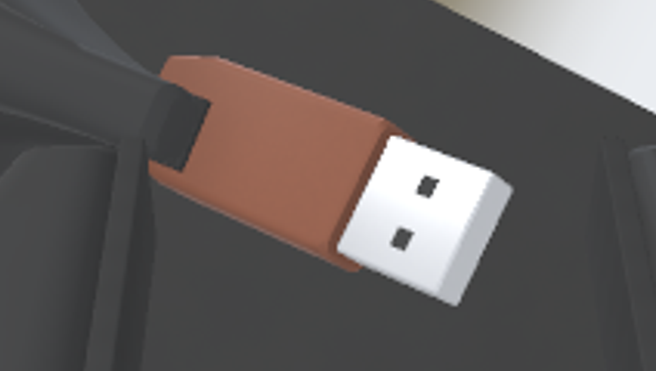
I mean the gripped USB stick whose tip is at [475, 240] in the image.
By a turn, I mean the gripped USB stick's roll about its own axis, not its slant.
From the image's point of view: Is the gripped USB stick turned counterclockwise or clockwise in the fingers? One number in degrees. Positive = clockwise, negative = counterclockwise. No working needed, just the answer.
4

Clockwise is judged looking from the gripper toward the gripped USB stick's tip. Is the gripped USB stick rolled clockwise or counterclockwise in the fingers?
counterclockwise

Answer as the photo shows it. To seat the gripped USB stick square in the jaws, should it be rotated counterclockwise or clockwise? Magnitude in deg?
counterclockwise, 4°
